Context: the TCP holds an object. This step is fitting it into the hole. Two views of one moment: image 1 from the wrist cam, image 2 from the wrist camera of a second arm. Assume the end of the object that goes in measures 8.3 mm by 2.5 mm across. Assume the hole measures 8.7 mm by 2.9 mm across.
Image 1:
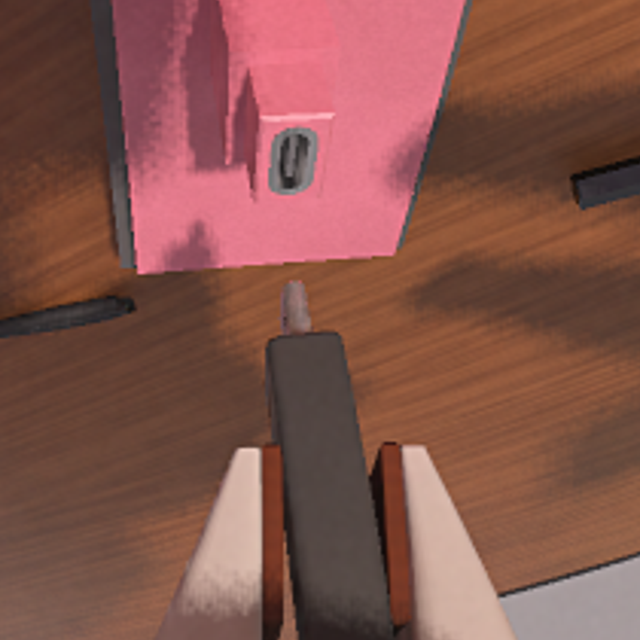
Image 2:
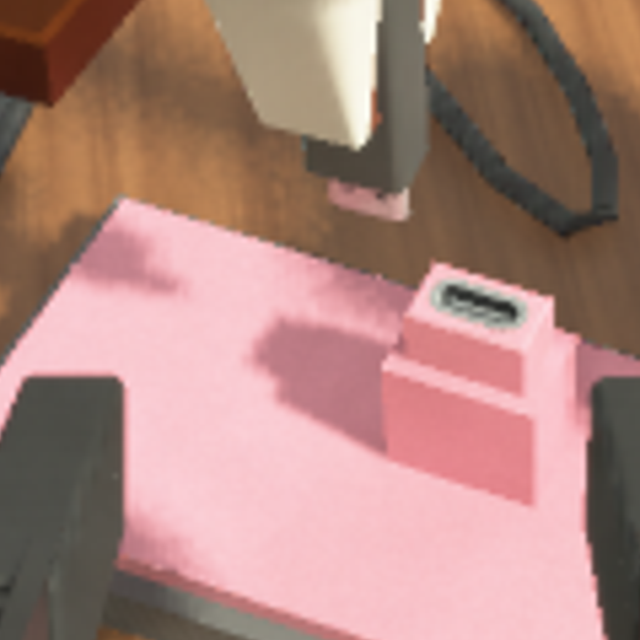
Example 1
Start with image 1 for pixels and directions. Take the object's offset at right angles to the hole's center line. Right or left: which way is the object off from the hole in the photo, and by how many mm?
Left, 3 mm
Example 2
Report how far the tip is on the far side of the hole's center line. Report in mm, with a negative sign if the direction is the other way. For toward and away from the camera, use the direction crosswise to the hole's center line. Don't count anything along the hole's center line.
12
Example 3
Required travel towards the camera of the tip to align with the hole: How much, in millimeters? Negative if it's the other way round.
12
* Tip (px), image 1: (291, 301)
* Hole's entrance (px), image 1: (292, 162)
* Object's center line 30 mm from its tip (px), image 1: (334, 567)
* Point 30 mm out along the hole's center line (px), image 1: (345, 422)
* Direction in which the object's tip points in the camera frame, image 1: [-0.05, -0.86, 0.50]
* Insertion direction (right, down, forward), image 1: [-0.05, -0.86, 0.50]
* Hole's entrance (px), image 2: (478, 304)
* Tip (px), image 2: (370, 205)
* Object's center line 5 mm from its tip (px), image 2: (368, 172)
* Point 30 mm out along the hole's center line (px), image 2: (473, 103)
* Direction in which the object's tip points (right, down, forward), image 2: [-0.08, 0.68, 0.73]
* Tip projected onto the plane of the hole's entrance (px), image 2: (375, 267)
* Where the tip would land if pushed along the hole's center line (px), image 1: (278, 231)
